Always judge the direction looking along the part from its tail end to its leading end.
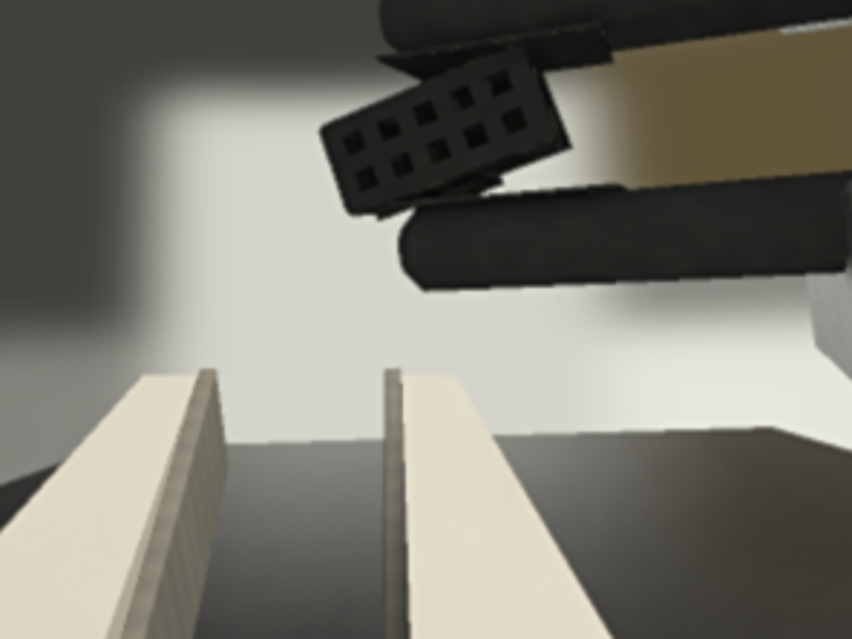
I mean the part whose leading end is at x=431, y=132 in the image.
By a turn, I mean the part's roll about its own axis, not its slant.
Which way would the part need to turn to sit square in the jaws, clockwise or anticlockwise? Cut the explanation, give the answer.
Anticlockwise

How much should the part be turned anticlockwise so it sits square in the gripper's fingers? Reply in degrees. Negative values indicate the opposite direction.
16
